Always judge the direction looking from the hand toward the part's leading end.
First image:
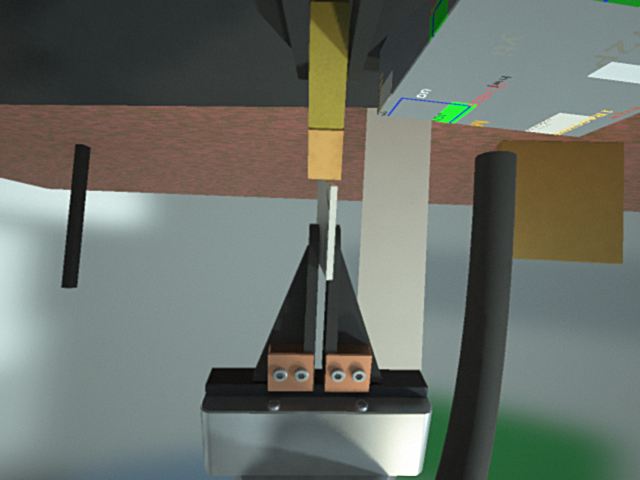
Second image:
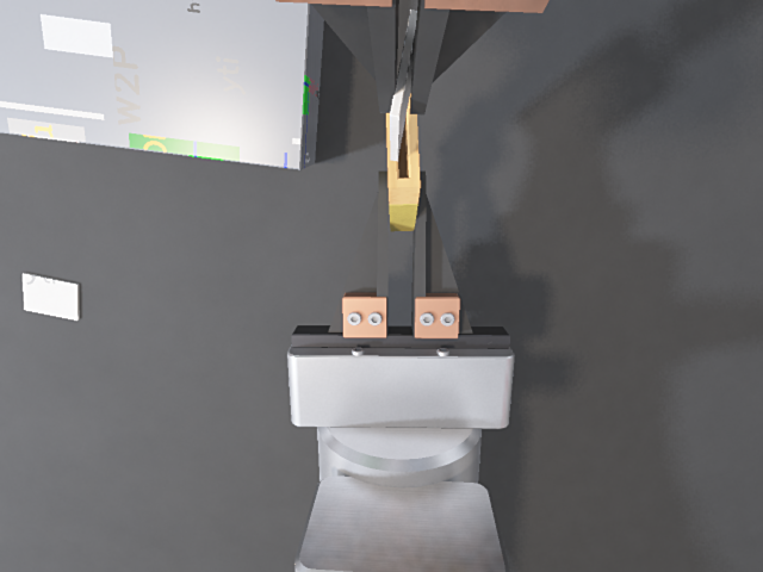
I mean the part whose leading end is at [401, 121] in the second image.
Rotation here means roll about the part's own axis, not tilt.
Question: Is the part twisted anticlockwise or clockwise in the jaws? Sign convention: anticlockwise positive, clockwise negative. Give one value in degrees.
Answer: -7.6
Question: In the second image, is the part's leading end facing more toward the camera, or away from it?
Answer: away
